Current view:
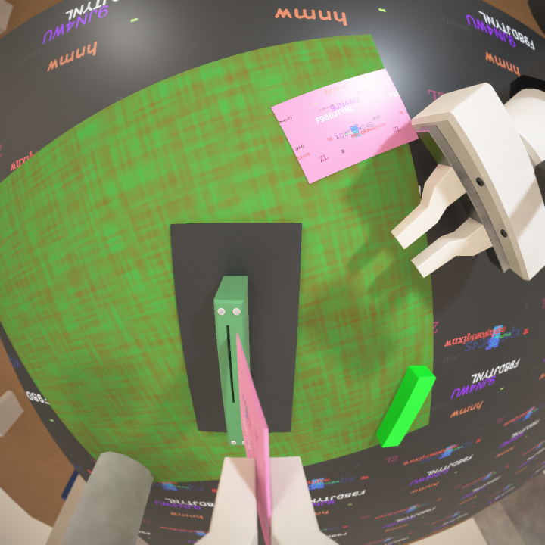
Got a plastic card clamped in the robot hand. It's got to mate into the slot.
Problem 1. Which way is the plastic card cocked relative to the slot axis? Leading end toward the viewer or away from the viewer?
away

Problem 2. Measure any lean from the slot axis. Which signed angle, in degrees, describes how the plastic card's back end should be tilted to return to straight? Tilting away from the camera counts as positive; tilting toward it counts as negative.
+17°
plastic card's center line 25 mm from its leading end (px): [244, 406]

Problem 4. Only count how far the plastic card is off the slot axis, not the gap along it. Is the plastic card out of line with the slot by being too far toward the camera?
Yes

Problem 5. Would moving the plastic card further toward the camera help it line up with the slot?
No
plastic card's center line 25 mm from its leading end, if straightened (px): [236, 419]
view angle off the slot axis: 37°
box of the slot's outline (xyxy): [226, 327, 234, 402]
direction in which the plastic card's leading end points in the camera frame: [-0.19, -0.01, 0.98]
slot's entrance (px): [230, 368]
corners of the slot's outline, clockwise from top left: [226, 327], [229, 327], [234, 402], [232, 402]
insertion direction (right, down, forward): [-0.04, -0.29, 0.96]
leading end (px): [239, 384]

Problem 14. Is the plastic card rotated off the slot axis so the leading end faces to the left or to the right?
left

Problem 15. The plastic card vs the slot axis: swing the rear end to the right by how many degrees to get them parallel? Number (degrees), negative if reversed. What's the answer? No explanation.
-6
